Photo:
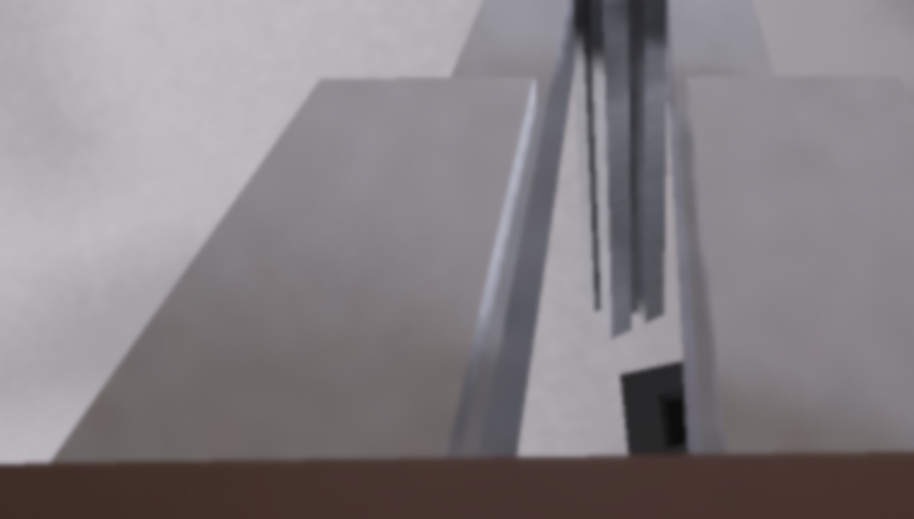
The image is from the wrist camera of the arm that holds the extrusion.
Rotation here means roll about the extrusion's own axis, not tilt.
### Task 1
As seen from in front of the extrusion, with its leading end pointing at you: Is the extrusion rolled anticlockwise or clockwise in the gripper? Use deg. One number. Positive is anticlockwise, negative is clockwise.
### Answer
-29
